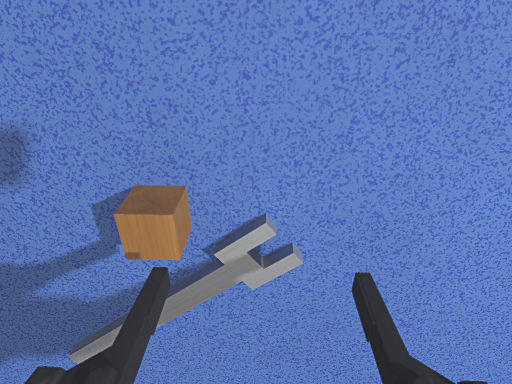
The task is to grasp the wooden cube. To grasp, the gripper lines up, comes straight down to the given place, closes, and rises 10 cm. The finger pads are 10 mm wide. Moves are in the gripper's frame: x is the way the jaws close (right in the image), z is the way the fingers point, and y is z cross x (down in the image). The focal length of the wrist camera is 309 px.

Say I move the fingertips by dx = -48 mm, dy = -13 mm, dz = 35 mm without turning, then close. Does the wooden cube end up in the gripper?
Yes

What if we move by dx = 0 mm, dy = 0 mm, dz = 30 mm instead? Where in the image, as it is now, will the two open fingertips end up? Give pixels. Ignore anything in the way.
[186, 230] and [337, 233]

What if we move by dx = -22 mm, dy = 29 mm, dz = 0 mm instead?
[129, 322] and [292, 327]

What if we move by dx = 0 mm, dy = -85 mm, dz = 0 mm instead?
[125, 35] and [409, 38]

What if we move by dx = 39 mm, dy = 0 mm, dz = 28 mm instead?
[267, 234] and [422, 238]

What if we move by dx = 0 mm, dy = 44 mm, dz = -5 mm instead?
[179, 354] and [339, 359]
